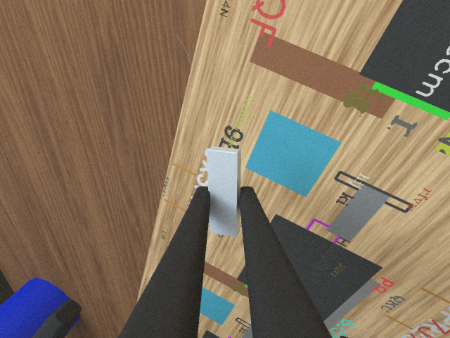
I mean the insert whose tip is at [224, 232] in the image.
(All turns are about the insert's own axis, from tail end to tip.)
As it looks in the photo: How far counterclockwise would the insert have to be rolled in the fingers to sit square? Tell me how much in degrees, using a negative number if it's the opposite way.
20
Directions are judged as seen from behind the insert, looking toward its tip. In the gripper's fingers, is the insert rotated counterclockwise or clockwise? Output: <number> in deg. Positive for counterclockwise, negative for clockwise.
-20
